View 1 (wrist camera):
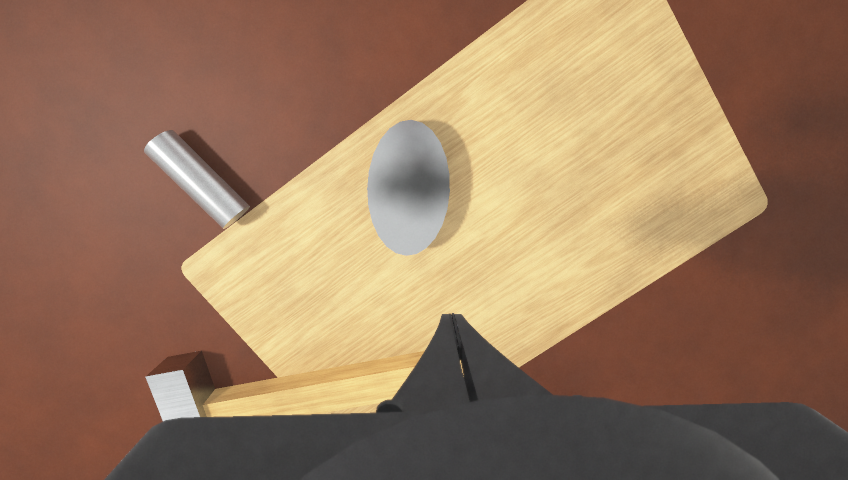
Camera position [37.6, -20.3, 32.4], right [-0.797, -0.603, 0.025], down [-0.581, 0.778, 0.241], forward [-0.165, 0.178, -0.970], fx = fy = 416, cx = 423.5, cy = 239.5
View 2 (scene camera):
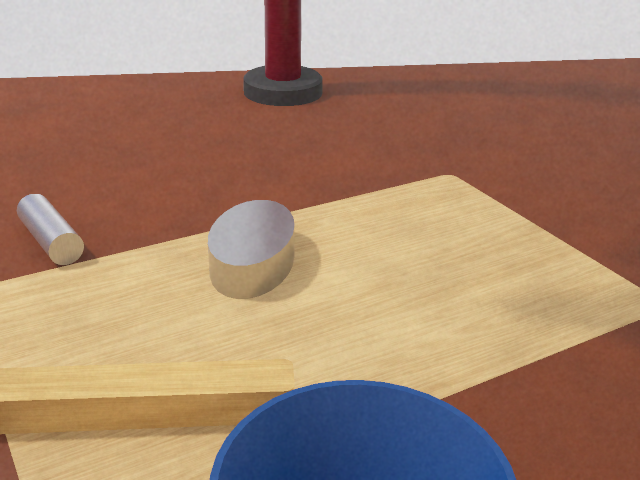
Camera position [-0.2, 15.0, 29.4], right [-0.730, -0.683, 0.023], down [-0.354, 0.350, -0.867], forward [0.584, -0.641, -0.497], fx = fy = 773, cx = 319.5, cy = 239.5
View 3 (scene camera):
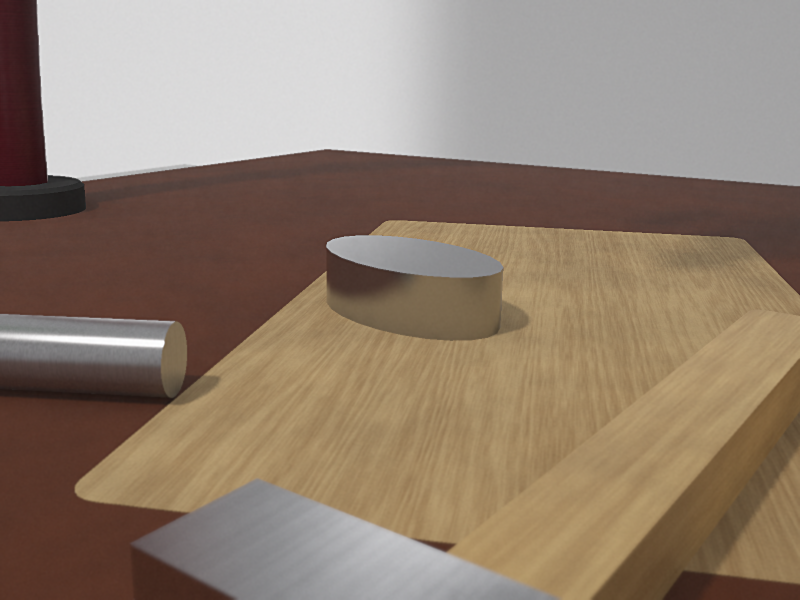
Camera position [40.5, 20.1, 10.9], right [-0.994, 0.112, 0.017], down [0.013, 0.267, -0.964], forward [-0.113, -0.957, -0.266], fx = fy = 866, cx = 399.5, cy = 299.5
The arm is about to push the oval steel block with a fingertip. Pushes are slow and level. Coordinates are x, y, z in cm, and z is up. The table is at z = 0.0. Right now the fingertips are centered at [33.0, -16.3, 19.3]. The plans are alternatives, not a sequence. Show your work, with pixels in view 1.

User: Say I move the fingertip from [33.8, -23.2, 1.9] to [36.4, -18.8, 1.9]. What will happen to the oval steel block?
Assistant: Center of mass: [408, 188]
Path: [480, 136] to [414, 164]
Looking along the push, its line passes 1.5 cm right of the center of mass.
Pushing on the right turns it counterclockwise.
Answer: It slides, and turns counterclockwise by about 15° (seen from above).

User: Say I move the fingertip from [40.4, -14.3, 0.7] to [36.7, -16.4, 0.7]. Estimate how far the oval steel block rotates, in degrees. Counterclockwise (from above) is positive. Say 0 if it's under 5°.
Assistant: Center of mass: [408, 188]
Path: [336, 179] to [391, 186]
Looking along the push, its line passes 0.1 cm right of the center of mass.
That leaves almost no lever to turn it.
Answer: 0

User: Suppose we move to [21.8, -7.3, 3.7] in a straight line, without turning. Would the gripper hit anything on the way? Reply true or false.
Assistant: Path of the gripper's tip: [451, 319] to [475, 397]
Height above the table: 19.3 cm to 3.7 cm
Nothing is in the way.
Answer: false

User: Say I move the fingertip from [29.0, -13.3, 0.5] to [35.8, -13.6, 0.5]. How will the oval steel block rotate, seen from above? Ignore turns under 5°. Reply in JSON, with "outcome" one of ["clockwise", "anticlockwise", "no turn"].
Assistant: Center of mass: [408, 188]
Path: [446, 274] to [380, 222]
Looking along the push, its line passes 3.6 cm left of the center of mass.
Pushing on the left turns it clockwise.
Answer: {"outcome": "clockwise"}

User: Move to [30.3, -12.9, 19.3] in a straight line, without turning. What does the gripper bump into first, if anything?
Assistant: Path of the gripper's tip: [451, 319] to [453, 427]
Height above the table: 19.3 cm to 19.3 cm
Nothing is in the way.
Answer: Nothing
